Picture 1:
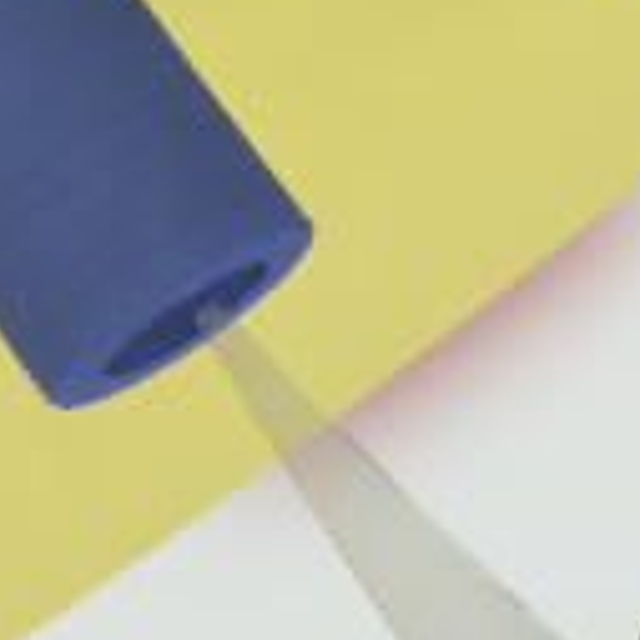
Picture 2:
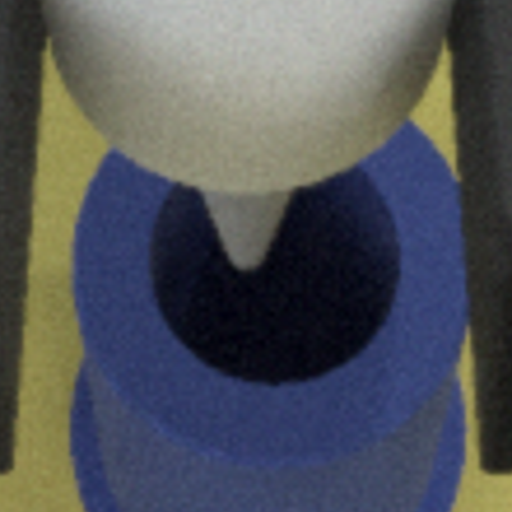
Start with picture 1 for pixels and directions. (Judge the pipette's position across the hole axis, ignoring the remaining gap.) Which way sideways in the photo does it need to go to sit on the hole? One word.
left
